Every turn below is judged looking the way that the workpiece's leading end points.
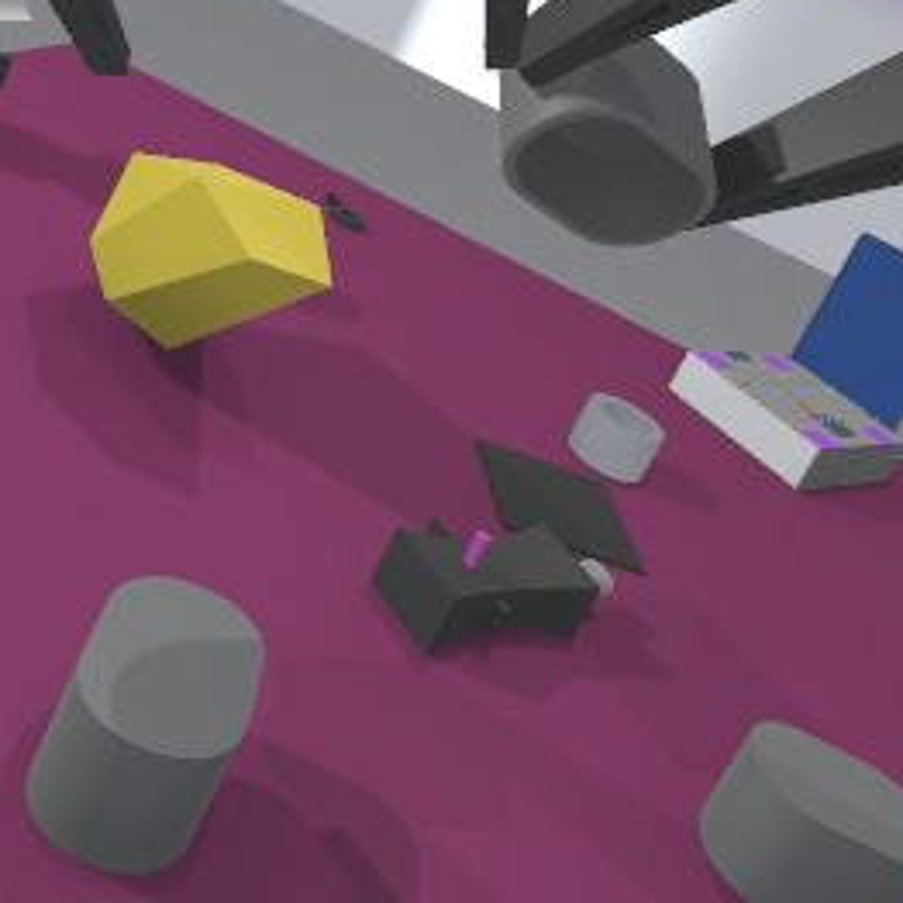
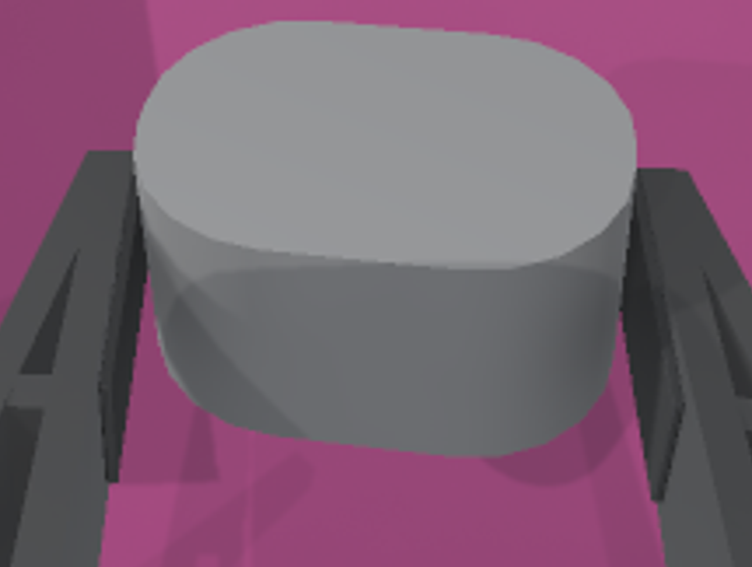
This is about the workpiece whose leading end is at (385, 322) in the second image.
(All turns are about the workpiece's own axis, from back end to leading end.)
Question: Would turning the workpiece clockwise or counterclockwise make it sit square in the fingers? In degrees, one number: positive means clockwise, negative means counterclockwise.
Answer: -8
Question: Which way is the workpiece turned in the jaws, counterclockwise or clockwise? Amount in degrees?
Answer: Clockwise, 8°
